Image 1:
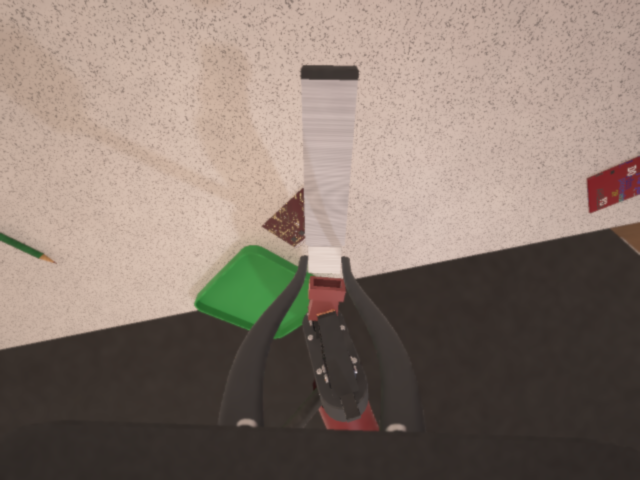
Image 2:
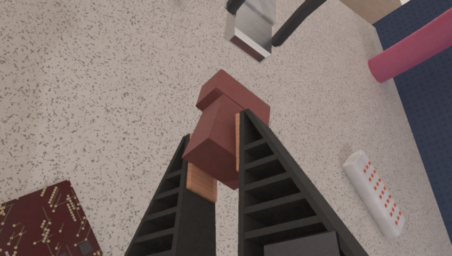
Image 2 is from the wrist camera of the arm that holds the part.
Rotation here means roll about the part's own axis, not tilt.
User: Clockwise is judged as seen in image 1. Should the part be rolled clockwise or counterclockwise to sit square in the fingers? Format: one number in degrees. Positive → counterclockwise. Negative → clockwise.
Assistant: 15
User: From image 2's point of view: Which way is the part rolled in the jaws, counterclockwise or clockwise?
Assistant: counterclockwise
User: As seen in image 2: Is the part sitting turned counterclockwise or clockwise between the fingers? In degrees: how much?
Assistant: counterclockwise, 15°
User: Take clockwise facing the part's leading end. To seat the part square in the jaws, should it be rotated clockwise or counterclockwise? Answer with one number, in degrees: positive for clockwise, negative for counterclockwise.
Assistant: -15
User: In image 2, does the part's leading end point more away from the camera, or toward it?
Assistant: away
